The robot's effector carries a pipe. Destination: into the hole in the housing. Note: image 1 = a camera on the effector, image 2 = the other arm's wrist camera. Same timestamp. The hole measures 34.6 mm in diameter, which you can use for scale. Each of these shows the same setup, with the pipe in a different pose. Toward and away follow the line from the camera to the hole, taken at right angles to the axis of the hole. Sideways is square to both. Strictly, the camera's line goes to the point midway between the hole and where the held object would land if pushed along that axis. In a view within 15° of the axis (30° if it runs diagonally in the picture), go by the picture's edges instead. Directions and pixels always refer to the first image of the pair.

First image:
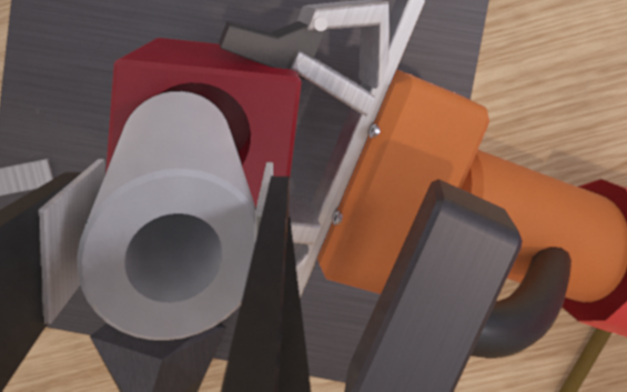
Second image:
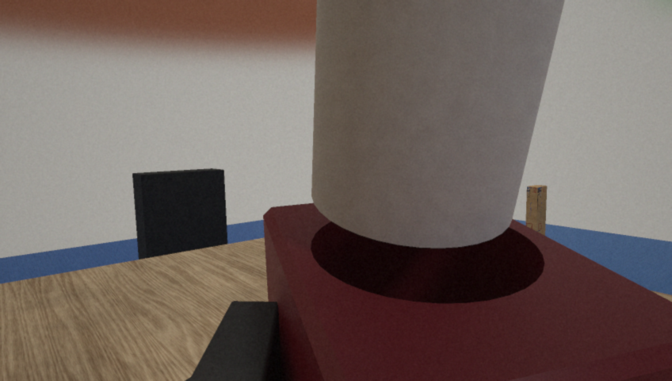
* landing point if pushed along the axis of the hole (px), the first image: (180, 137)

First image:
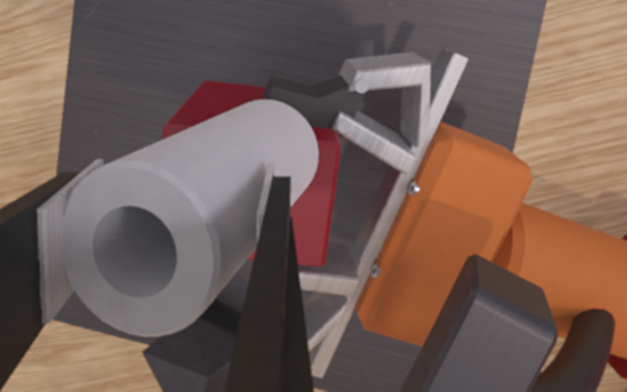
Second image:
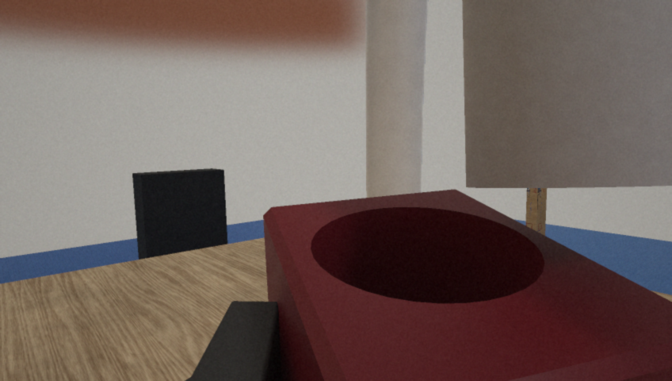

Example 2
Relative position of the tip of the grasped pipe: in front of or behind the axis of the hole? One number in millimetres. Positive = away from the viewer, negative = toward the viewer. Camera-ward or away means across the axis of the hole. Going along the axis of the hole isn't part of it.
-21.2
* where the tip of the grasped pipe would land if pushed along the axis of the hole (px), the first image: (269, 141)

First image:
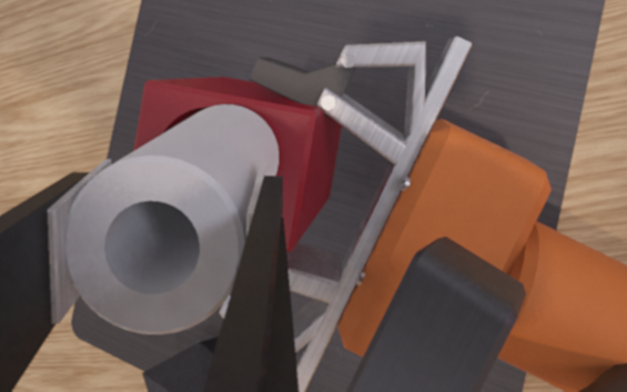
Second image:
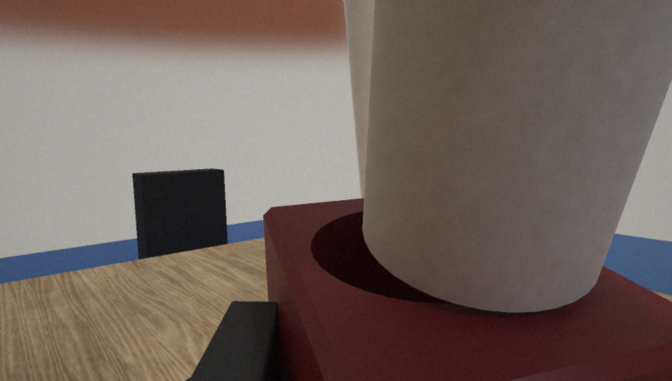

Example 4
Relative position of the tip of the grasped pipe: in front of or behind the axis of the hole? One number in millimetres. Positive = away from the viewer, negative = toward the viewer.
-8.3
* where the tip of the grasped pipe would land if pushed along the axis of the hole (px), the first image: (231, 154)

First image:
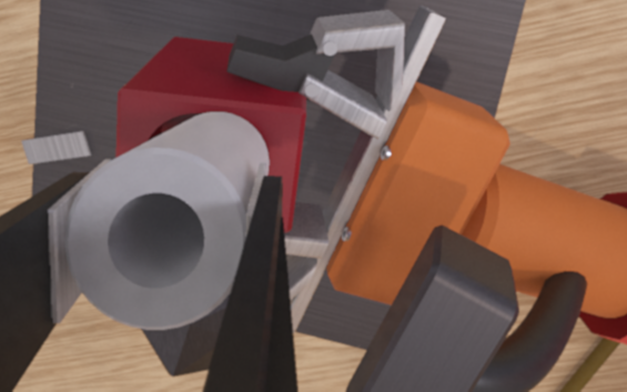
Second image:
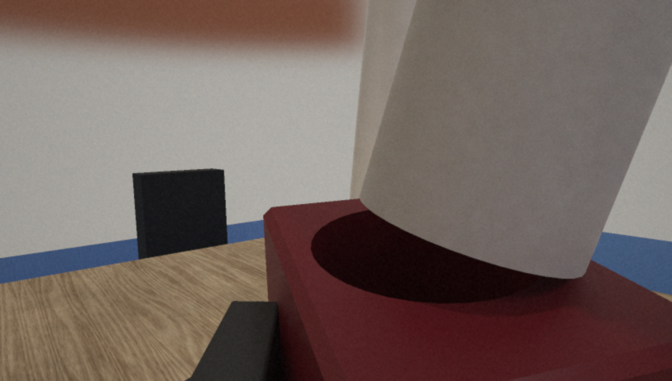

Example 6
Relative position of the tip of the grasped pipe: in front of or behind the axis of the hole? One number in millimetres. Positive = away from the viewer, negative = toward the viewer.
-4.9
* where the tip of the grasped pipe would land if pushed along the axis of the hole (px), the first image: (219, 157)

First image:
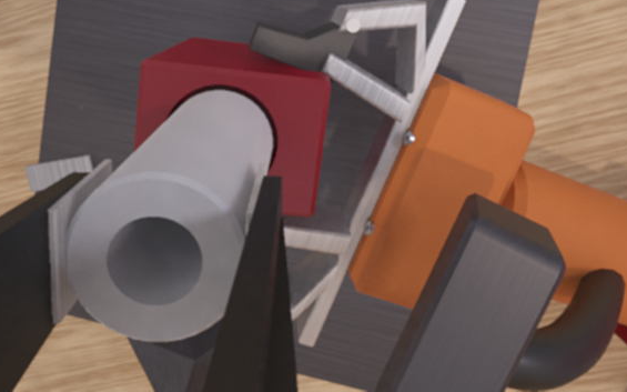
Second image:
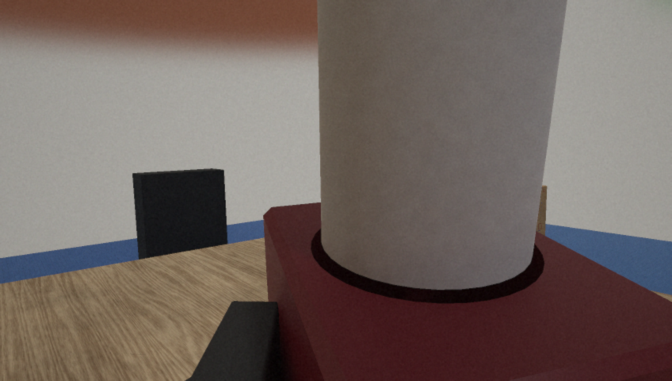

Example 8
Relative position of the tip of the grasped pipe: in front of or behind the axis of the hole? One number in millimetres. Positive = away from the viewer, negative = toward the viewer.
0.0
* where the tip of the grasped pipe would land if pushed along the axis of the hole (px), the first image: (220, 141)
